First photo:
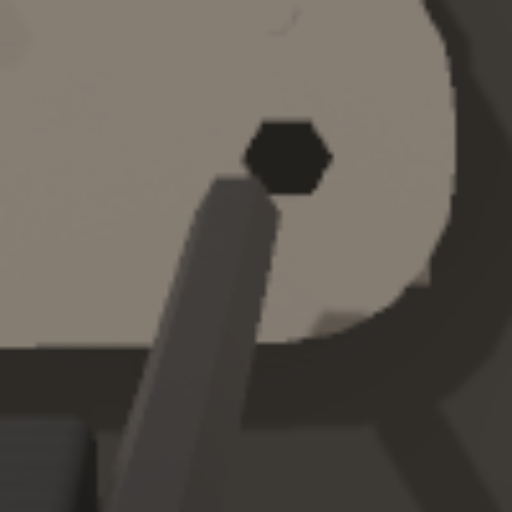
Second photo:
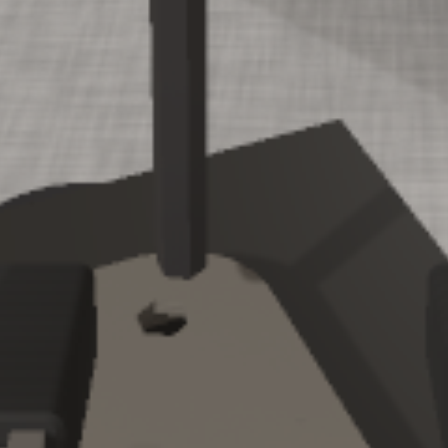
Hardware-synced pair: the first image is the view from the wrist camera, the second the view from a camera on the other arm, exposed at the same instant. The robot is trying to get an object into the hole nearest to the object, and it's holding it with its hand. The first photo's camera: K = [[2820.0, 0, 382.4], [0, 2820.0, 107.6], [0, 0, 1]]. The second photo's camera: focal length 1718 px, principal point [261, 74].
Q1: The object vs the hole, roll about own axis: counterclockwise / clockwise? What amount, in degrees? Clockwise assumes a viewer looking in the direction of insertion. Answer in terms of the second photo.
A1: clockwise, 1°

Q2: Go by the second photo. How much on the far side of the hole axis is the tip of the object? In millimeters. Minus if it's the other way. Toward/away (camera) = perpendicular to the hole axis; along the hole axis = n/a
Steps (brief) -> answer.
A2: Tip at [181, 266], hole at [163, 318]
Gap along the axis ≈ 9.5 mm
Pushed straight in, it lands at [188, 329]
Its miss has a component of 14.1 px towards the camera
Scale that way ≈ 5.78 px/mm
Offset = 14.1 / 5.78 = 2.4 mm
Answer: -2.4

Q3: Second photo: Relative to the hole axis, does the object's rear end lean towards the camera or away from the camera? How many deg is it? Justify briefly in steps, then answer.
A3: If it were straight, the object would be seen about 50° from end-on
It's seen about 51° from end-on
Its rear end leans 51 - 50 = 1° away from the camera, so its tip points towards the camera
Answer: away, 1°
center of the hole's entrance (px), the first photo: [287, 160]
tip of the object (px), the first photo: [237, 212]
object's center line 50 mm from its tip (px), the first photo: [174, 460]
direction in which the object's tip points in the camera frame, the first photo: [0.01, -0.21, 0.98]
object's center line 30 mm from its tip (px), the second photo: [178, 37]
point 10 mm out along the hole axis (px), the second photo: [156, 251]
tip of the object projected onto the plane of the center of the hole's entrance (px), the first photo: [245, 187]

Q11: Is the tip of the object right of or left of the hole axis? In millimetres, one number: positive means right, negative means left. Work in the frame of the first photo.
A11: -3.0

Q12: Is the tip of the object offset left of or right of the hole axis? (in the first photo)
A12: left

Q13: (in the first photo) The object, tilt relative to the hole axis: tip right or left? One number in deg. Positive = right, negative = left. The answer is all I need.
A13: 1
